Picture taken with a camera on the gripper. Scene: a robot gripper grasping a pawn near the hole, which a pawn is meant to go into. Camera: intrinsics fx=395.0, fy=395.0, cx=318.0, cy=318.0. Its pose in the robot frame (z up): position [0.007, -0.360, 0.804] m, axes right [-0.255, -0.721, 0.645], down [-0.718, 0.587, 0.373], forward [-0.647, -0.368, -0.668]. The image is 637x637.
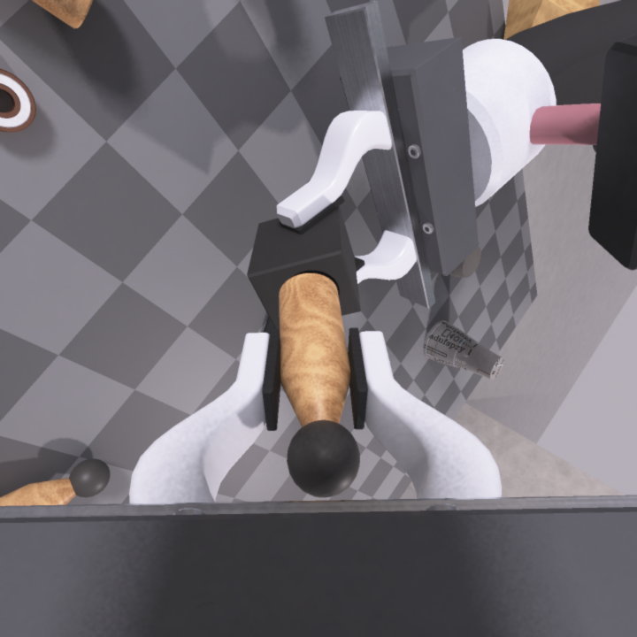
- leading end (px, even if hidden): x=308, y=294
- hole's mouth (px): x=312, y=292
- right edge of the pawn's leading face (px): x=335, y=293
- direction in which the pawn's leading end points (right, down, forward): [-0.08, -0.74, 0.66]
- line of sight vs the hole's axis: 38°
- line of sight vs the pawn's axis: 45°
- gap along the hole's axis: 11 mm
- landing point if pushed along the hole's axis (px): x=309, y=273
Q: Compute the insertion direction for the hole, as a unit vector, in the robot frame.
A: [0.00, -0.67, -0.74]
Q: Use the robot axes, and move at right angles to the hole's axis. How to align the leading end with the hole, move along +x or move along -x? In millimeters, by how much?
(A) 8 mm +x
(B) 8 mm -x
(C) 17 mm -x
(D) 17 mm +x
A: B
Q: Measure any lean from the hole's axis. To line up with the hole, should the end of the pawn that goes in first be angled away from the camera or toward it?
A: away
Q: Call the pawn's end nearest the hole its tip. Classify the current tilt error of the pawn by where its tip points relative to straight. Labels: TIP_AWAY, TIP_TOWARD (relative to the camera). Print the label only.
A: TIP_TOWARD
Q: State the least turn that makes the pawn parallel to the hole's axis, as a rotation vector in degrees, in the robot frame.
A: [-3, 5, -5]
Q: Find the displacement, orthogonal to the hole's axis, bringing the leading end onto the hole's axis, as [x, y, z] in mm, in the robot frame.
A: [-7.9, 0.8, -0.7]
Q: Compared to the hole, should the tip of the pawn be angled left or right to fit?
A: Right.
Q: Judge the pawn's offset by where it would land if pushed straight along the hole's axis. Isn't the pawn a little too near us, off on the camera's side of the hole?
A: Yes
